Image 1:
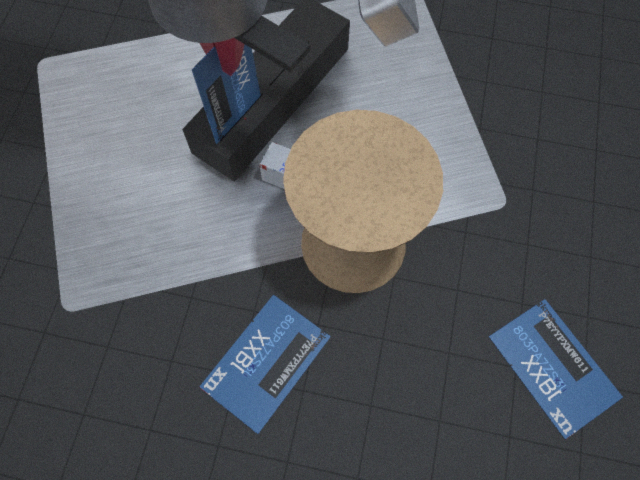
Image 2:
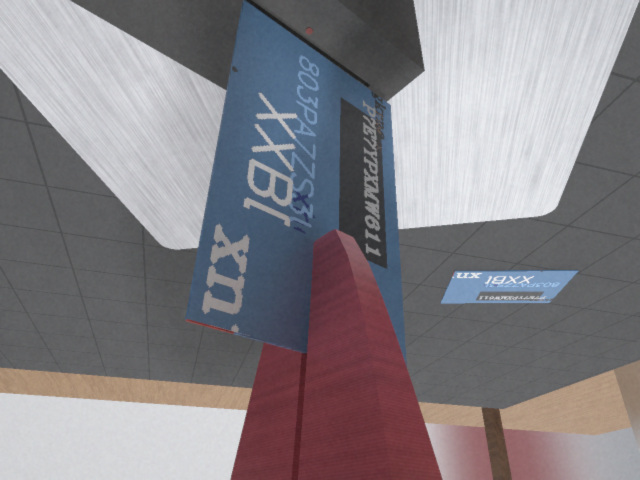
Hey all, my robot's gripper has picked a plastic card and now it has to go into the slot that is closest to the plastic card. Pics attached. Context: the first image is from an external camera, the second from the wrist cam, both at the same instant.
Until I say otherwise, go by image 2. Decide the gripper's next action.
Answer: Move the plastic card 7 mm to the left and 2 mm nearer to the camera. Then slide it straight in.
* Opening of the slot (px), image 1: [241, 116]
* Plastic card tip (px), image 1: [238, 119]
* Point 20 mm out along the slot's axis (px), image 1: [238, 101]
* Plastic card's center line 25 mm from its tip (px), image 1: [233, 99]
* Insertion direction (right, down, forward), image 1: [0.00, 0.37, 0.93]
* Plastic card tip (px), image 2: [324, 58]
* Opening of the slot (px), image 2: [301, 38]
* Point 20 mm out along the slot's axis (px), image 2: [299, 85]
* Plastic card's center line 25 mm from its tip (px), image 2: [321, 123]
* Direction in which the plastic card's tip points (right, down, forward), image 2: [0.03, -0.86, 0.50]
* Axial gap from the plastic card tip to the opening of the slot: 7 mm
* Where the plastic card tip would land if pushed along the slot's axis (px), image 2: [324, 44]
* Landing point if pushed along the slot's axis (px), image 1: [239, 123]
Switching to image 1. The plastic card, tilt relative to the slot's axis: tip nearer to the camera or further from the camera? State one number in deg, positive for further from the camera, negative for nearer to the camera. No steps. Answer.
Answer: -1.4
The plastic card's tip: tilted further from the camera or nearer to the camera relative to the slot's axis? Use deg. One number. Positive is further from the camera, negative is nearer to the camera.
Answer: -1.4
